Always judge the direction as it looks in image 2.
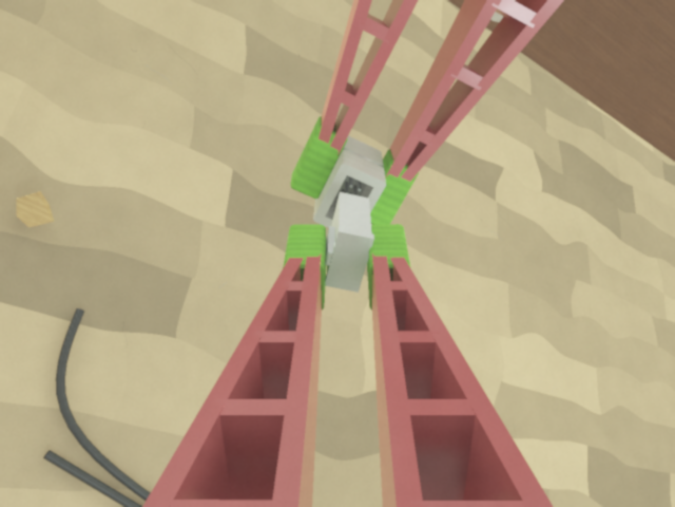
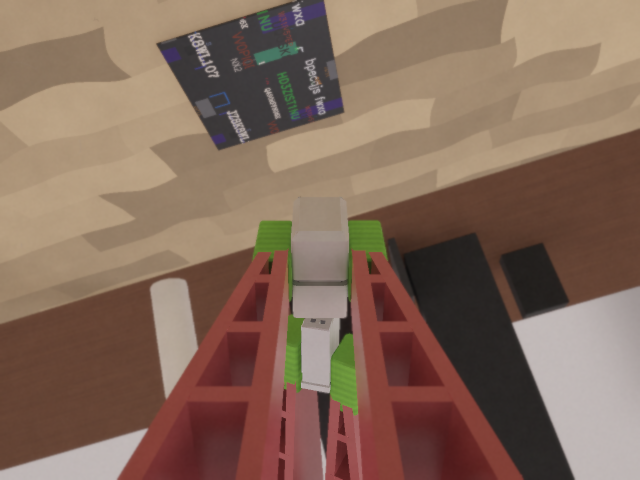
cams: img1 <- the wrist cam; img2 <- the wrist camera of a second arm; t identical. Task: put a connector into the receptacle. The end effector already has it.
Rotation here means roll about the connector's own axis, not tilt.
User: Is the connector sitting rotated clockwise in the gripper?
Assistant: No
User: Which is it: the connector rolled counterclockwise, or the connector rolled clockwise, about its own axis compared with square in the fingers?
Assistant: Counterclockwise
